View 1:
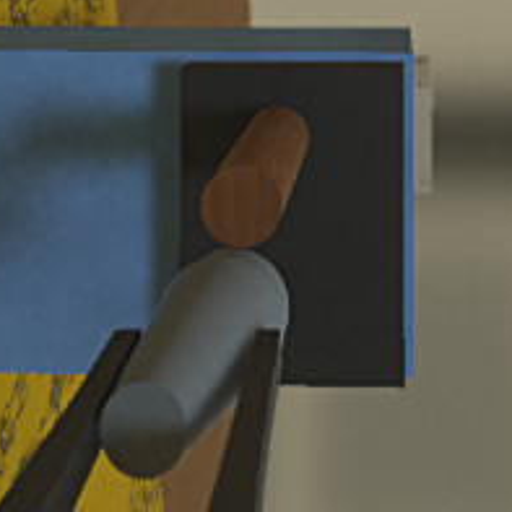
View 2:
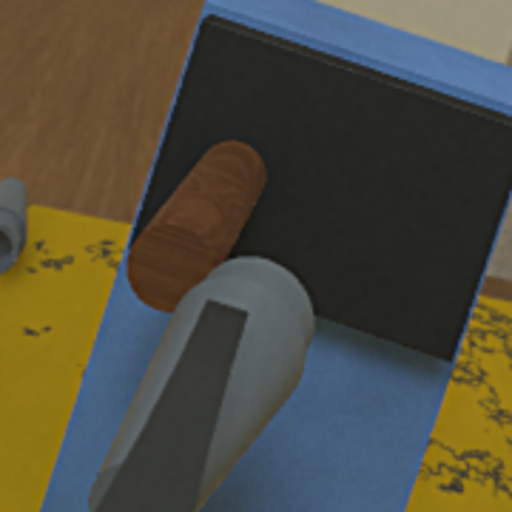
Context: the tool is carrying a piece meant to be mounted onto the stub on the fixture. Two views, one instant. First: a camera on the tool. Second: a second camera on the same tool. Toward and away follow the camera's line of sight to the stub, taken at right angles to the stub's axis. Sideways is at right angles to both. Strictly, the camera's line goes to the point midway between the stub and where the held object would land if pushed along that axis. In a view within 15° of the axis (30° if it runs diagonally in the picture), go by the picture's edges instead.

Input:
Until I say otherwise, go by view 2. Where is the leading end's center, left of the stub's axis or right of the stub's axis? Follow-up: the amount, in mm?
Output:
right, 16.5 mm
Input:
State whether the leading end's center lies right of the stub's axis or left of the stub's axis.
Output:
right
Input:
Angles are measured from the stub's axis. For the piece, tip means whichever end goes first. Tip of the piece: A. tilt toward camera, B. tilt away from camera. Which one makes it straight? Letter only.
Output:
B
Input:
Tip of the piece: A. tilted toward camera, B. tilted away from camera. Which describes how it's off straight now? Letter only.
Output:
A
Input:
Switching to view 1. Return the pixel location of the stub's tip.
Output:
(241, 206)
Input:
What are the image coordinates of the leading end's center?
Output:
(233, 307)
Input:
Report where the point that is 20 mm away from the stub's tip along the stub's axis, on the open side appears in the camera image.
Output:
(217, 252)
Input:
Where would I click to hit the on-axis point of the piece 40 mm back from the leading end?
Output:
(149, 422)
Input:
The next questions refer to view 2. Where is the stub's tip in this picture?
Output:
(170, 268)
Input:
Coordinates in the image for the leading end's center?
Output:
(255, 316)
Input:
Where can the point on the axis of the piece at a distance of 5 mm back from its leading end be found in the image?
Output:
(244, 333)
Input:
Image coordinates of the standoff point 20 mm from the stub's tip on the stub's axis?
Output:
(128, 331)
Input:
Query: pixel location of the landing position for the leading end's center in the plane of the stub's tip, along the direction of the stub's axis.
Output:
(260, 303)
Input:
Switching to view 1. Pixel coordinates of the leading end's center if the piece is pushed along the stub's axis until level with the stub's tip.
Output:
(238, 295)
